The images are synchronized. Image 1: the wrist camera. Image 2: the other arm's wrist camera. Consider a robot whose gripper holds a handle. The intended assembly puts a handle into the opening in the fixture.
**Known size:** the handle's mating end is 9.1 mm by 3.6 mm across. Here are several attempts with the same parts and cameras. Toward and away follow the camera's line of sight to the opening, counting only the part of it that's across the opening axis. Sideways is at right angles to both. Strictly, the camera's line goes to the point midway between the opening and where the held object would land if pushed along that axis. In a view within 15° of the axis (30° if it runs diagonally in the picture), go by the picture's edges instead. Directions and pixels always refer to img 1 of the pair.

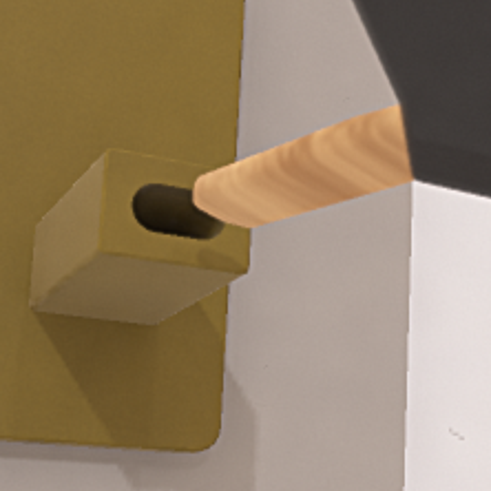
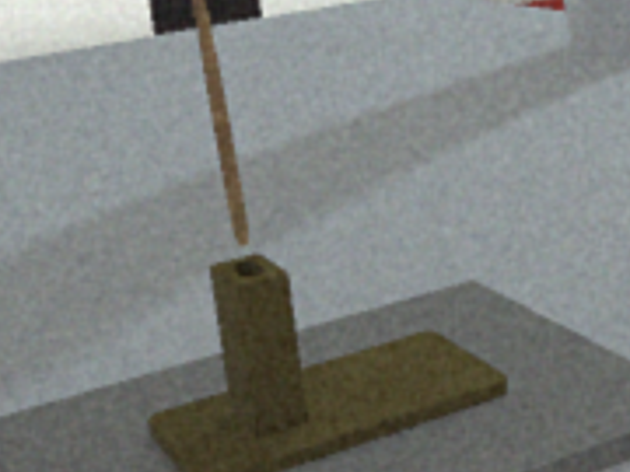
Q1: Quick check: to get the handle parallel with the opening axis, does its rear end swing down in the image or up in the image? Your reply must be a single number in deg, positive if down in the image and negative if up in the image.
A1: -4

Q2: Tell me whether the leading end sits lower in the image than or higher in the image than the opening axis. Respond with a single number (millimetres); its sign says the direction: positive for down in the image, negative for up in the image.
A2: 1.0

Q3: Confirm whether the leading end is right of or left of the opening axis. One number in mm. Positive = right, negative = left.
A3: 1.8
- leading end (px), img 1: x=214, y=206
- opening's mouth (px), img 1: x=179, y=211
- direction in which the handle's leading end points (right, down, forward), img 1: [-0.64, 0.06, 0.77]

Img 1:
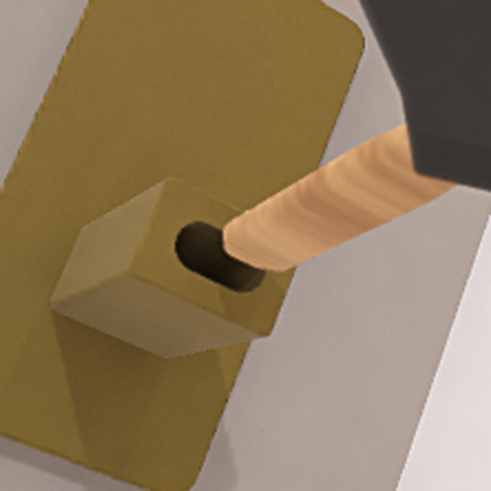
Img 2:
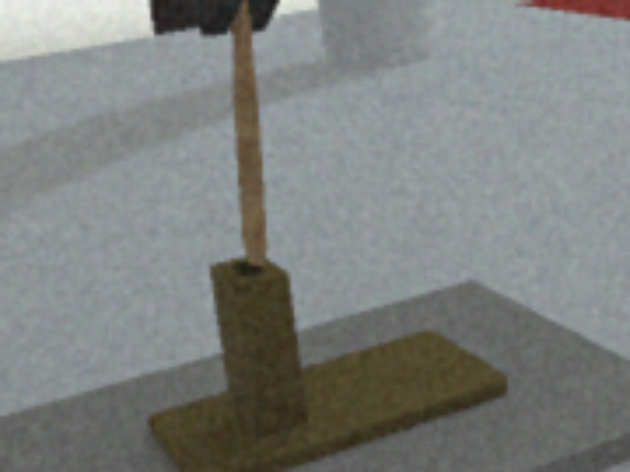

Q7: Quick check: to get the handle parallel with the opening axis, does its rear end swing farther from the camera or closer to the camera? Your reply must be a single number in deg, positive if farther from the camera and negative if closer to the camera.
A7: -3

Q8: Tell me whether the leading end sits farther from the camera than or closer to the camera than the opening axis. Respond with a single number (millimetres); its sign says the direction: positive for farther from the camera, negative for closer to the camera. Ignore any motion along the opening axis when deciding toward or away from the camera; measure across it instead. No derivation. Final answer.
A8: 2.4
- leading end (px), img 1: x=245, y=252
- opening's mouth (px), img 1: x=221, y=257
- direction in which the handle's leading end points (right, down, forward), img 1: [-0.57, 0.14, 0.81]

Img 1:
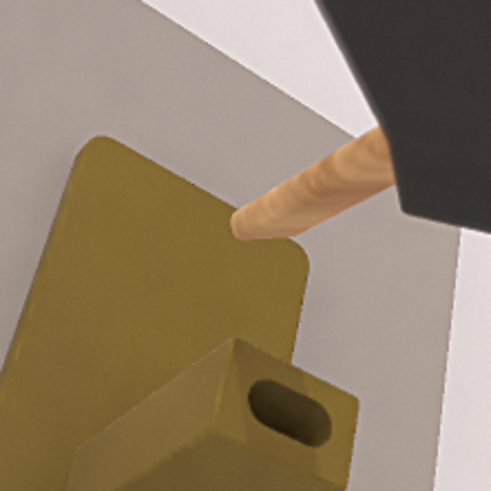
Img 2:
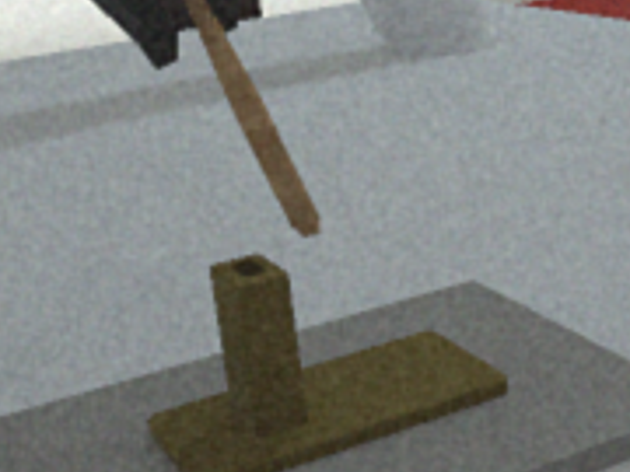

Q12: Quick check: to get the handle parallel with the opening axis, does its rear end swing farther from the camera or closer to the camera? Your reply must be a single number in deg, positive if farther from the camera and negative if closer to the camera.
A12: 17

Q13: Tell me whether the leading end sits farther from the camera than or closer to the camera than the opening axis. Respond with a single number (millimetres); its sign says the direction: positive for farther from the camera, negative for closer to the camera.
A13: 11.9

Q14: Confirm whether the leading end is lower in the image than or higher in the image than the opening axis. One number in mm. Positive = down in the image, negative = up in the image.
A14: -20.1

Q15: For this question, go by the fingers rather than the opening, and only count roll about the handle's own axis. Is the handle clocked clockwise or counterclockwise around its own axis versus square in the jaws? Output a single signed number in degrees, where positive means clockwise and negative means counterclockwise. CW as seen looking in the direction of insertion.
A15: -29
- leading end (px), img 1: x=253, y=230
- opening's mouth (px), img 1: x=291, y=413
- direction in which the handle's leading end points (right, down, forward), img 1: [-0.57, 0.14, 0.81]

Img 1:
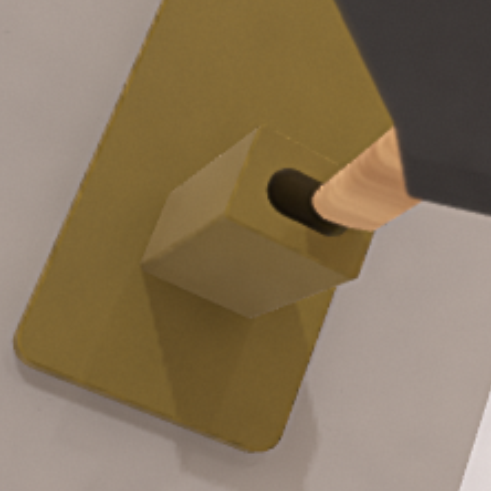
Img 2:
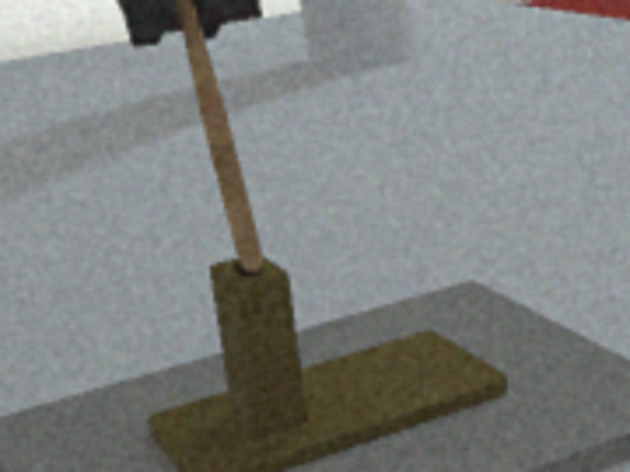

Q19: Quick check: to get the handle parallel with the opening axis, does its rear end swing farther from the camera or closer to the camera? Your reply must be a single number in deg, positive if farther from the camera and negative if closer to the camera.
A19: 8

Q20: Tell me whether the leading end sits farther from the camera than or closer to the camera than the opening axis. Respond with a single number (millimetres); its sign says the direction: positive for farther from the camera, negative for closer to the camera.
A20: 2.4

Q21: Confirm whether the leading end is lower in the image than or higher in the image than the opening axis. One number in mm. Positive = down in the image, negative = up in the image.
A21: 3.0
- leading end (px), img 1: x=339, y=215
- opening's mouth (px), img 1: x=310, y=202
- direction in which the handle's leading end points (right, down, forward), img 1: [-0.40, 0.09, 0.91]

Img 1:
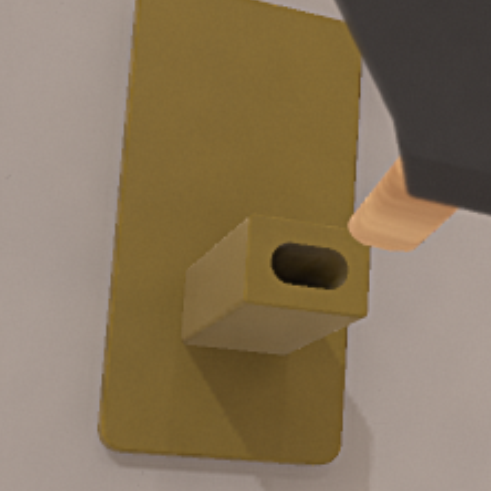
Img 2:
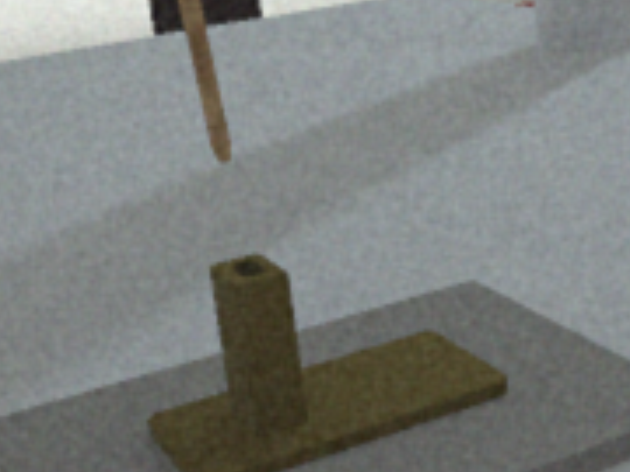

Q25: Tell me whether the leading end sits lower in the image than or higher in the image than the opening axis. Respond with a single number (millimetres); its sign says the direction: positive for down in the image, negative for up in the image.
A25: 2.0

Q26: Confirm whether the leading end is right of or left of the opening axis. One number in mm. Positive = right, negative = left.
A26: 0.1
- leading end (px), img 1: x=377, y=239
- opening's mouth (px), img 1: x=310, y=266
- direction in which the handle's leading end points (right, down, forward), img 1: [-0.32, 0.14, 0.94]

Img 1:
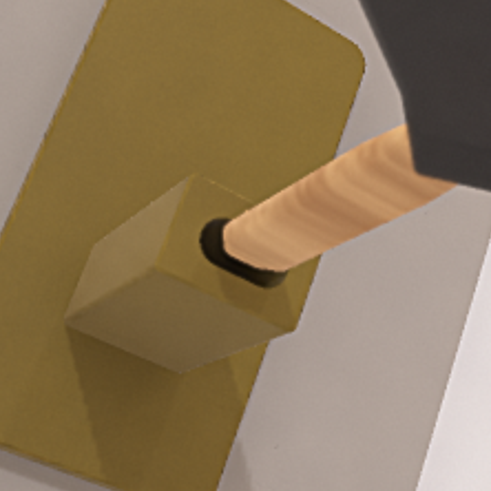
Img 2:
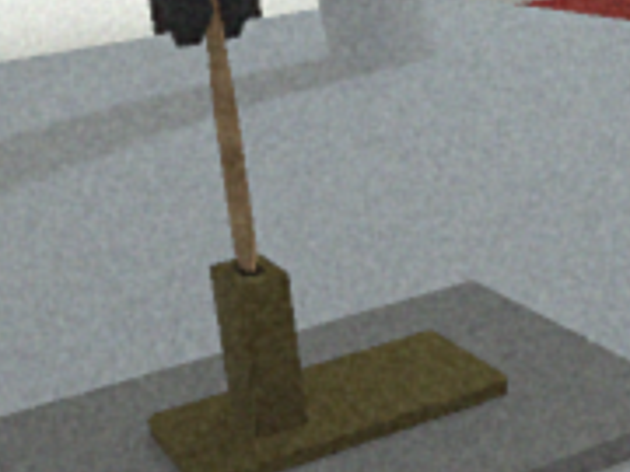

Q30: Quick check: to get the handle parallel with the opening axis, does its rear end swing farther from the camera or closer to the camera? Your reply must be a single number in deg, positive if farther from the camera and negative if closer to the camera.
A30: 0

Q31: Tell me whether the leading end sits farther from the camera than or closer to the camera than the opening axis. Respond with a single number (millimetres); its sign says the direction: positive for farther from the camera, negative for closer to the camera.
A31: 0.0

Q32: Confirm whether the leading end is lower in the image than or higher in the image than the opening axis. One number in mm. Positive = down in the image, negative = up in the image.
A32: 0.0
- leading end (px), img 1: x=245, y=252
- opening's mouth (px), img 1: x=245, y=253
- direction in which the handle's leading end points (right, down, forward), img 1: [-0.57, 0.14, 0.81]
